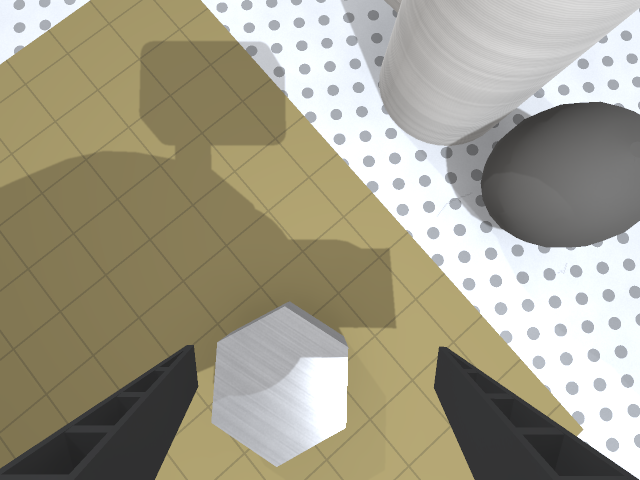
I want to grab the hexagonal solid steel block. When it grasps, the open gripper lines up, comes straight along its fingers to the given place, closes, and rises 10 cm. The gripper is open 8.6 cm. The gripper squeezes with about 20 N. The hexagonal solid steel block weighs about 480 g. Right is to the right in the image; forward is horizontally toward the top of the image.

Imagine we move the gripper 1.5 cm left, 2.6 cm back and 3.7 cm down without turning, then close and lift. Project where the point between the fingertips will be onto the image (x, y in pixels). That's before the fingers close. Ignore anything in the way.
(284, 397)

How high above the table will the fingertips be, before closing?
0.8 cm

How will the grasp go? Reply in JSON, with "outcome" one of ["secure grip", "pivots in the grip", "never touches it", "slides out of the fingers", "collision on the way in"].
{"outcome": "secure grip"}
